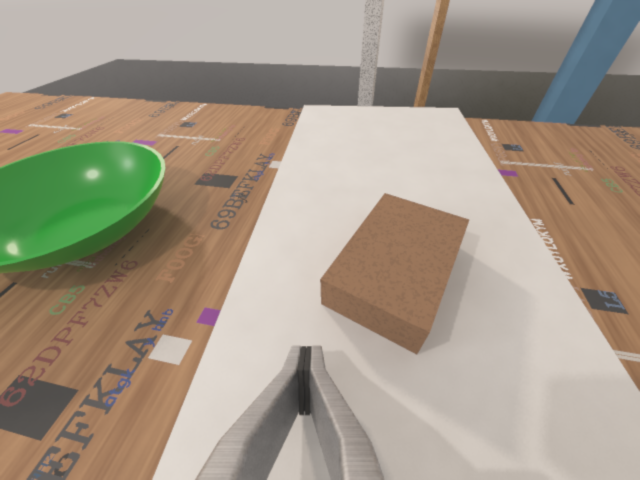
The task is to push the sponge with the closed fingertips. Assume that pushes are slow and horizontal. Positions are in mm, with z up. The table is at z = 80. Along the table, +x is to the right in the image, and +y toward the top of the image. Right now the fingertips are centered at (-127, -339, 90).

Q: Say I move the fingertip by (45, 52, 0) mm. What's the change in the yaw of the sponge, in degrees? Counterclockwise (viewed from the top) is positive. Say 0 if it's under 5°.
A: 0

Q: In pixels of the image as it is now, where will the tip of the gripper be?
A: (379, 282)

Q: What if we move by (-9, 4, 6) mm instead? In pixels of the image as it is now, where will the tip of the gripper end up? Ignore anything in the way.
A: (289, 352)
